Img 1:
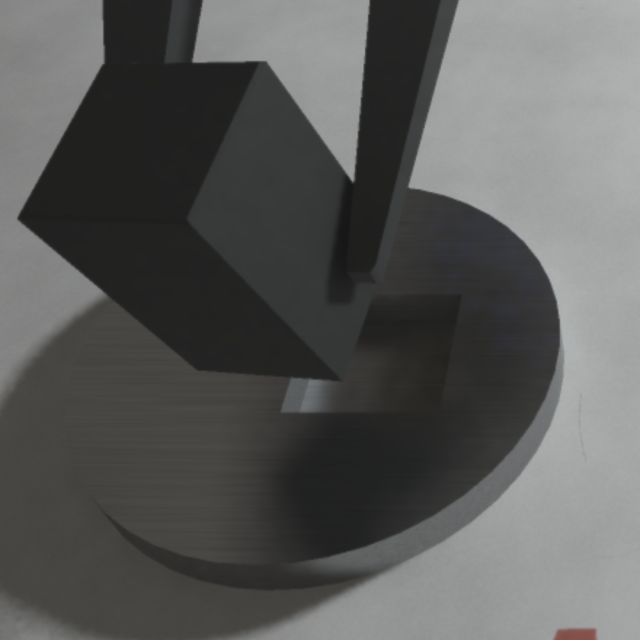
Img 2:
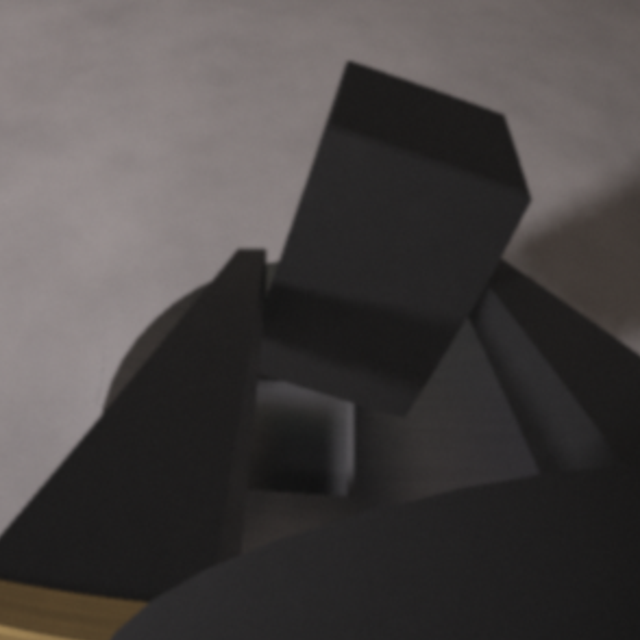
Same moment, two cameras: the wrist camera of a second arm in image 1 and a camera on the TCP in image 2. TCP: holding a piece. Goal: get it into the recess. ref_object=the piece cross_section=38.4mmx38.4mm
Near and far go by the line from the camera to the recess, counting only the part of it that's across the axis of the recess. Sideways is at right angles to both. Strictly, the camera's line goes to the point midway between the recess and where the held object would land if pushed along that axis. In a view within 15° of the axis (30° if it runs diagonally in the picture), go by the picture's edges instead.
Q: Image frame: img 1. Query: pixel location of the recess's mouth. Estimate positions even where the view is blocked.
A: [375, 350]
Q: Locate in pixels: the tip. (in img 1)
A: [297, 305]
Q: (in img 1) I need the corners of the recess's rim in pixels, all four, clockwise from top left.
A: [317, 294], [461, 294], [439, 412], [280, 412]
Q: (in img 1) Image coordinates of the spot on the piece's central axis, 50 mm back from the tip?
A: [177, 175]
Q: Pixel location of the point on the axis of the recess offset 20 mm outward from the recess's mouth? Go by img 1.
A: [357, 298]
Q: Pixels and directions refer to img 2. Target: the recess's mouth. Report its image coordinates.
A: [280, 424]
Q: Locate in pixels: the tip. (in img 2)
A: [334, 340]
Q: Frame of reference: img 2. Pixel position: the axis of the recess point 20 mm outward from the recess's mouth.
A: [287, 388]
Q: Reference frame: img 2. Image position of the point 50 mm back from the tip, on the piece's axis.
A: [409, 169]
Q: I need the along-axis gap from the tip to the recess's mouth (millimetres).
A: 28 mm
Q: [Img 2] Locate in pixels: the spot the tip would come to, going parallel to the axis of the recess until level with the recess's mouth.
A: [319, 396]
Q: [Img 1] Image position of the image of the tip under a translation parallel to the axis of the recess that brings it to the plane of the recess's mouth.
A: [327, 380]
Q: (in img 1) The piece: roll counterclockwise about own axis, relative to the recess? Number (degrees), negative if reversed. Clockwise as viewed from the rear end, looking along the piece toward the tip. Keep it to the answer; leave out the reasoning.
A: -10
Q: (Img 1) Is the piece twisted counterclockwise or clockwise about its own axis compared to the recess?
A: Clockwise
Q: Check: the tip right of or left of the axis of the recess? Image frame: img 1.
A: Left
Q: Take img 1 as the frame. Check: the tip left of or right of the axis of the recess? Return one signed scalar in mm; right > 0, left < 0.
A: -14
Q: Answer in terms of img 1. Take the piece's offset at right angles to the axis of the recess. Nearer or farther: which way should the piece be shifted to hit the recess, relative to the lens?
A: Farther
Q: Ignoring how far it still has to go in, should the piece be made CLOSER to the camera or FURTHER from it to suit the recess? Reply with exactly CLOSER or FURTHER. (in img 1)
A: FURTHER
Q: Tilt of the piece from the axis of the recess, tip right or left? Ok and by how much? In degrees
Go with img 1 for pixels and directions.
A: Right, 14°
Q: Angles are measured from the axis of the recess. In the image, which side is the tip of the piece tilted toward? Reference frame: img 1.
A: Right
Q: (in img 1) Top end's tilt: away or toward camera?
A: toward
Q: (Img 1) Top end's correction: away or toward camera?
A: away
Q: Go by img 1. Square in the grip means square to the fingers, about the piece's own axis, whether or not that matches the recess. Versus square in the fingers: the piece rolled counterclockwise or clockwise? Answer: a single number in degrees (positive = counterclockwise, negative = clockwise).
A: -10
